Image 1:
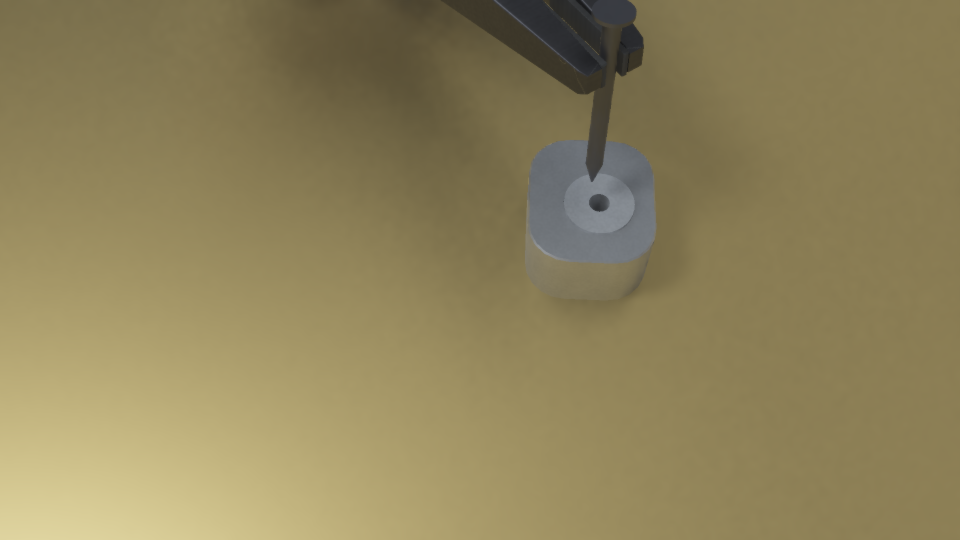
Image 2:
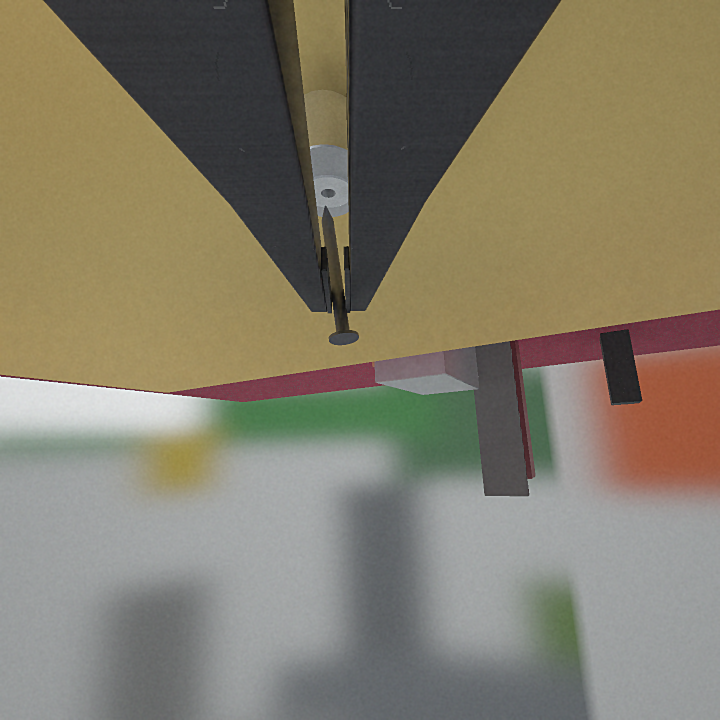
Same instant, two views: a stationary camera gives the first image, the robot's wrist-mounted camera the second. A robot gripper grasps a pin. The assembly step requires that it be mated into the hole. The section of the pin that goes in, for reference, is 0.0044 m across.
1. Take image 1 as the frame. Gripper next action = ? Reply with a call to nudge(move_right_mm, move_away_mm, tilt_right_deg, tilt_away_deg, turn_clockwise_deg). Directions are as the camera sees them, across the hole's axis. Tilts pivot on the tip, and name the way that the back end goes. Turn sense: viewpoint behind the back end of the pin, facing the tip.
nudge(2.9, -1.4, 2, -10, 0)
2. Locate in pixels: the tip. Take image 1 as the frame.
(591, 181)
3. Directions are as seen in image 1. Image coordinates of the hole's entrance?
(599, 202)
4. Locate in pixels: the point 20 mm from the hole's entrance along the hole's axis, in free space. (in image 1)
(607, 159)
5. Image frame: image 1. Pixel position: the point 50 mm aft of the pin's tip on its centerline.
(612, 21)
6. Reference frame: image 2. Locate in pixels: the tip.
(325, 206)
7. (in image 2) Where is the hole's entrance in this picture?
(328, 193)
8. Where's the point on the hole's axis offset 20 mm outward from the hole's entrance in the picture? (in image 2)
(329, 242)
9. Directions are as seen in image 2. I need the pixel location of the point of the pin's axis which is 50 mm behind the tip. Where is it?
(342, 330)
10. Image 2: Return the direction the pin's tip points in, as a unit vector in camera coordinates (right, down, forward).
[-0.15, -0.92, 0.35]
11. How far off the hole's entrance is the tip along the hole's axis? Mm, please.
7.3 mm
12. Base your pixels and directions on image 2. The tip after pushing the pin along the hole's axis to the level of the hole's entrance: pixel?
(325, 188)
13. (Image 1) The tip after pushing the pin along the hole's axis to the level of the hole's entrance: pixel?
(589, 196)
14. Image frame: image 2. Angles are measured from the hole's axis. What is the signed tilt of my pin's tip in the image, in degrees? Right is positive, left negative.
-5°
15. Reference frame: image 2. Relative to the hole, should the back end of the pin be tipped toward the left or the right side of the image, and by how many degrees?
Toward the left side, 5 degrees
